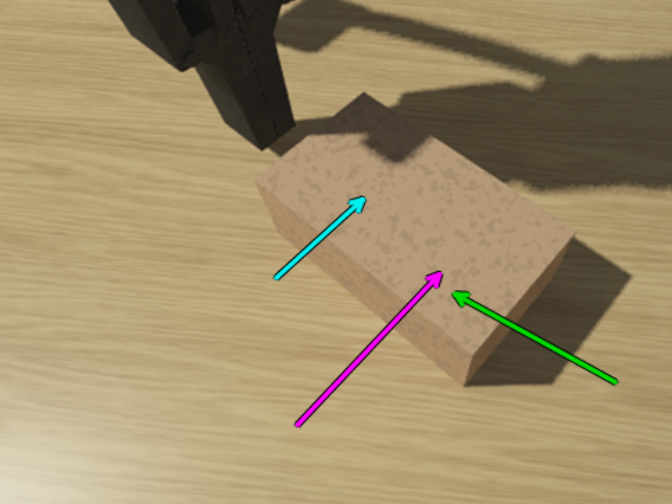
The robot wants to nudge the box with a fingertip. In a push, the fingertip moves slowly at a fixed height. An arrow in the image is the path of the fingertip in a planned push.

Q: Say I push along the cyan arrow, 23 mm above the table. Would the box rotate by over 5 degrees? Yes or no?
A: Yes
